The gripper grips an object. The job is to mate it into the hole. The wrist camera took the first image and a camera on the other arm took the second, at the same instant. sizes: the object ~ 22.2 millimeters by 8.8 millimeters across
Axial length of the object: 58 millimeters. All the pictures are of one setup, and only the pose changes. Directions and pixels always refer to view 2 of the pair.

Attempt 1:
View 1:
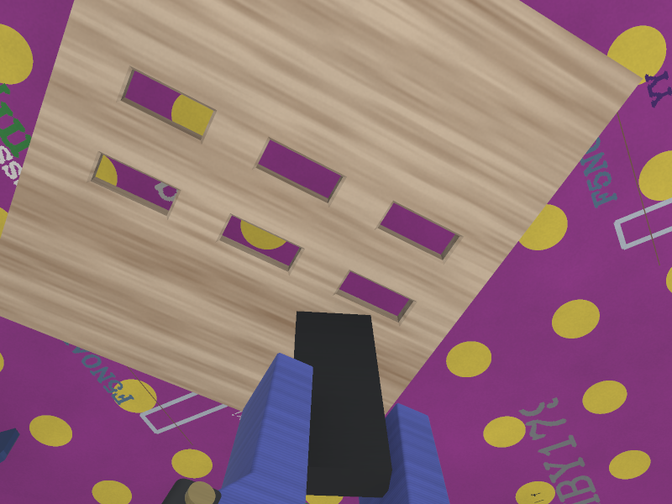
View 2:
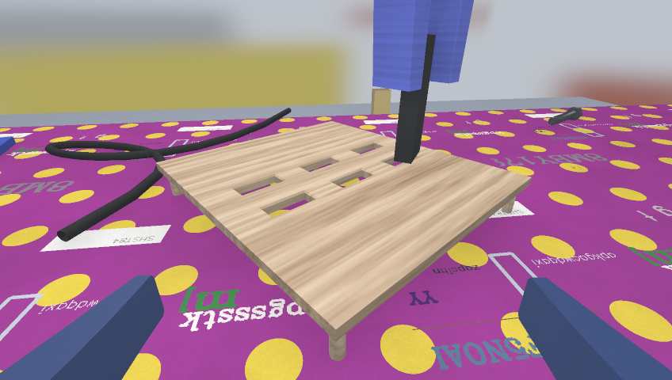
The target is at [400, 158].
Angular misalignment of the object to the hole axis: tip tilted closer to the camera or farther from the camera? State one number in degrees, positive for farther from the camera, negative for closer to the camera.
-1.5

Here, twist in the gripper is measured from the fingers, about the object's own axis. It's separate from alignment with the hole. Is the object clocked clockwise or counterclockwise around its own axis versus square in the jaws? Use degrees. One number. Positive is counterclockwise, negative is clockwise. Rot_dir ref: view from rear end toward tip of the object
+23.5

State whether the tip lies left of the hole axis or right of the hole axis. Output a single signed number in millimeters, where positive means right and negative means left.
+3.6

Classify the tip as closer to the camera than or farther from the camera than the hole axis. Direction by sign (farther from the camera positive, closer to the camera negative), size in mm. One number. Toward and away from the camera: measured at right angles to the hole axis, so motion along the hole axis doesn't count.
-13.5

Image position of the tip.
[407, 155]

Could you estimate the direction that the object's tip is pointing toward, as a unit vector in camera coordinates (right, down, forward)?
[-0.02, 0.90, 0.43]

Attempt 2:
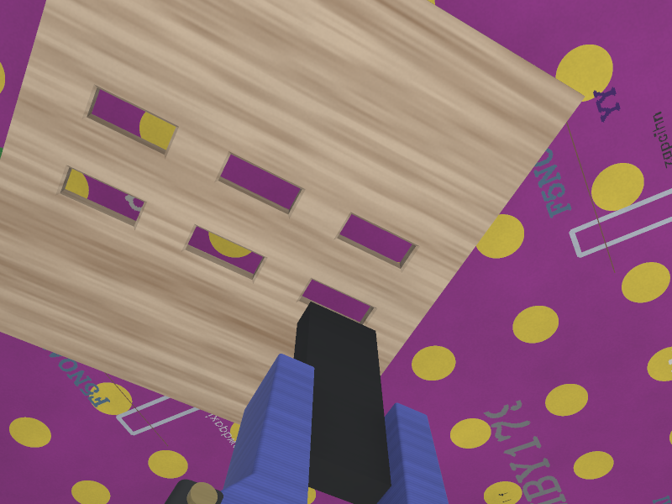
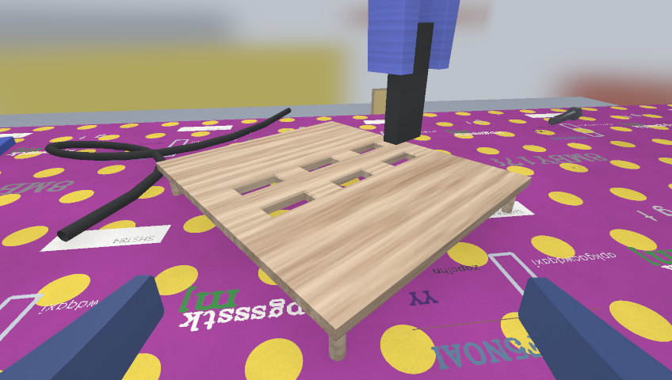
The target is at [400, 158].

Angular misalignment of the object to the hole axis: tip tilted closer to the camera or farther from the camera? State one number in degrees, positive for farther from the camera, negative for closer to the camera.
0.0

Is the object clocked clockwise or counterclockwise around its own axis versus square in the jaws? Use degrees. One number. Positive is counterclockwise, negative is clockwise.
0.0

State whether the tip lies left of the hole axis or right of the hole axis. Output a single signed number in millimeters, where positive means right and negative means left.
0.0

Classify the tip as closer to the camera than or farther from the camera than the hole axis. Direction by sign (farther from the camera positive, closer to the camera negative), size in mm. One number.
0.0

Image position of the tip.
[402, 138]

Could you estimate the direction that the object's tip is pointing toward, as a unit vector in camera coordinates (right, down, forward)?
[0.00, 0.89, 0.45]

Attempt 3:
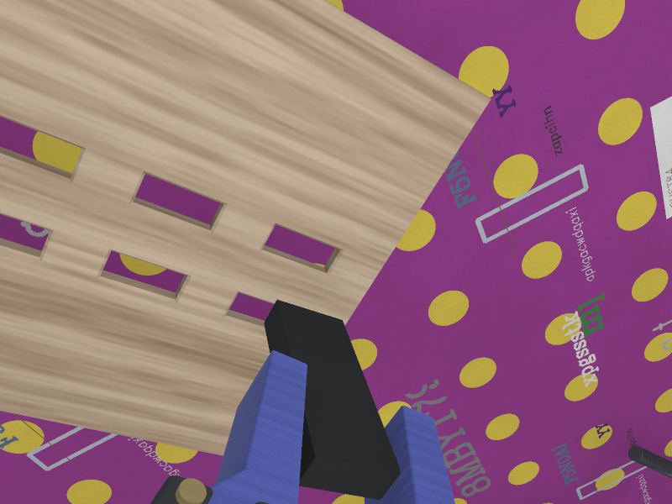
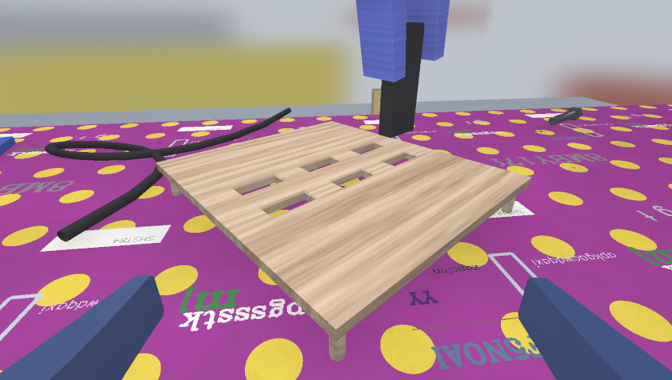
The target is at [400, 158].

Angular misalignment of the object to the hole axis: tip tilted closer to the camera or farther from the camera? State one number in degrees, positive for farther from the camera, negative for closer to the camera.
0.0

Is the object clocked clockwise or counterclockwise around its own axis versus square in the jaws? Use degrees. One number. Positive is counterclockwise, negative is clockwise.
+0.4

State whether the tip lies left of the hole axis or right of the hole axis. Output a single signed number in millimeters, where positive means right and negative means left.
-3.7

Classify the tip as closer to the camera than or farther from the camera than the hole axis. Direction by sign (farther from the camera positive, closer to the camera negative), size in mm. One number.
+11.0

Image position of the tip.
[396, 132]

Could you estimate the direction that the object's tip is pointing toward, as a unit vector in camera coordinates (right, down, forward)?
[0.00, 0.89, 0.45]
